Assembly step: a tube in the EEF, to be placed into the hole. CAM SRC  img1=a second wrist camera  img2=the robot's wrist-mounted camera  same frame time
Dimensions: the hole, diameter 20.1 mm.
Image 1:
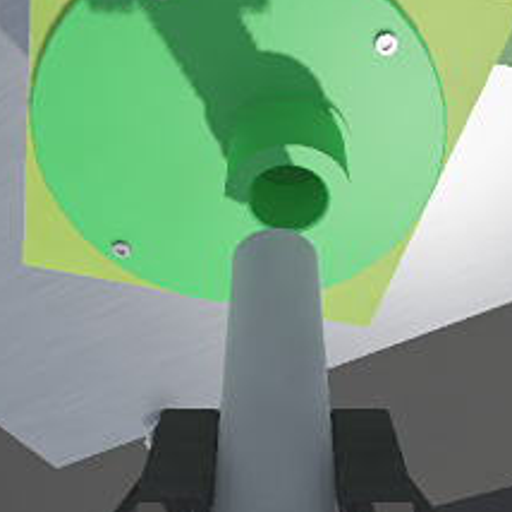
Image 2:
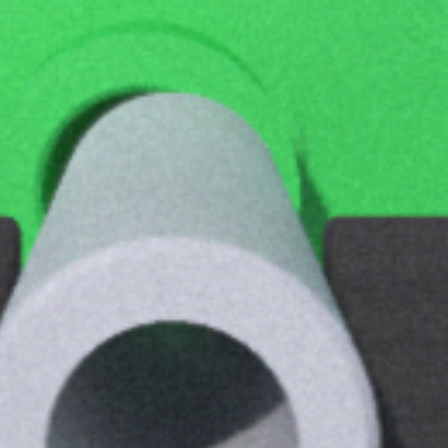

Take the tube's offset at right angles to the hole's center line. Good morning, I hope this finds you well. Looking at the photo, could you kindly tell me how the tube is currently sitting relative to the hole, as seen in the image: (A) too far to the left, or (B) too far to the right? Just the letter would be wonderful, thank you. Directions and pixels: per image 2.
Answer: B
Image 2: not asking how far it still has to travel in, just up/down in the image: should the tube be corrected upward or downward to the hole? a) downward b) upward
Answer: a
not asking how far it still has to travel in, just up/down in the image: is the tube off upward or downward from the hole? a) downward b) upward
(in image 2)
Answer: b
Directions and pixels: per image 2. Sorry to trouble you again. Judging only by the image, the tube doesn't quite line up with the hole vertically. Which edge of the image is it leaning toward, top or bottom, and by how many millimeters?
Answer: Top, 2.1 mm
